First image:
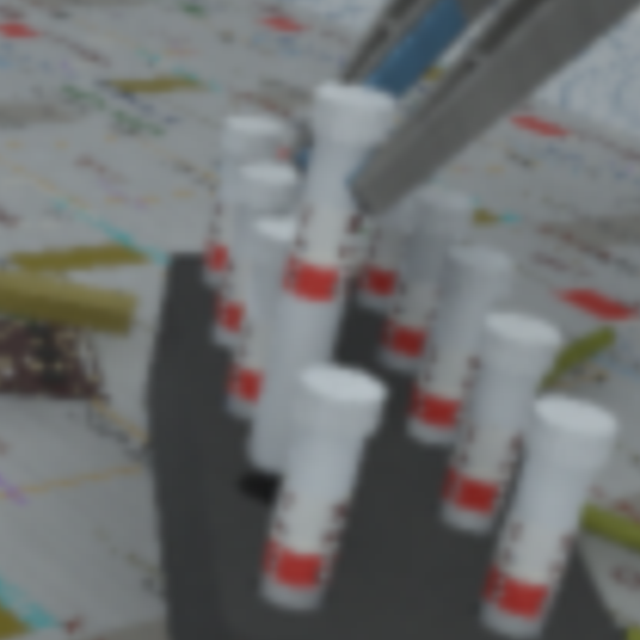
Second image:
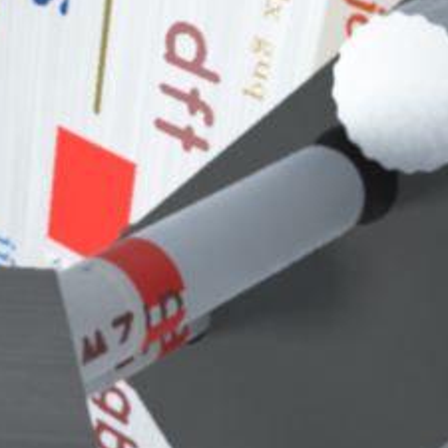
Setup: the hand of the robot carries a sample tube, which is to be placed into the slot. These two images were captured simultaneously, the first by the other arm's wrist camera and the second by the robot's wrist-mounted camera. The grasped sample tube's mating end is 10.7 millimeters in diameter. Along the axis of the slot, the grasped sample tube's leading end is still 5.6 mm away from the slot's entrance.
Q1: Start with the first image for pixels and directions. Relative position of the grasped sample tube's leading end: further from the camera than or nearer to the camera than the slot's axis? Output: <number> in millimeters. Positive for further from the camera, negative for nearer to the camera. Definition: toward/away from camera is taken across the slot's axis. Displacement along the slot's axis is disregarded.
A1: 0.4

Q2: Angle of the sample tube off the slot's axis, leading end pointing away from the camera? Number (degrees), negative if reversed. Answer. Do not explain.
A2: 0

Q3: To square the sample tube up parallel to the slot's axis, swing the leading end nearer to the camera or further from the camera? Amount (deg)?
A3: 0 degrees
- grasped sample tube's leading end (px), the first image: (275, 460)
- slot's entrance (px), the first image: (269, 488)
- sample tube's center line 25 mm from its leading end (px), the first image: (304, 331)
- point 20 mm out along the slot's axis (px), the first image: (292, 388)
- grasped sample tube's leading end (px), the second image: (327, 188)
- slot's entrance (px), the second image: (352, 175)
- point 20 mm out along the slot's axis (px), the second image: (250, 231)
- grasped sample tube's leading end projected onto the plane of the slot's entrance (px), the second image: (354, 173)
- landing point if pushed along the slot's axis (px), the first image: (269, 487)
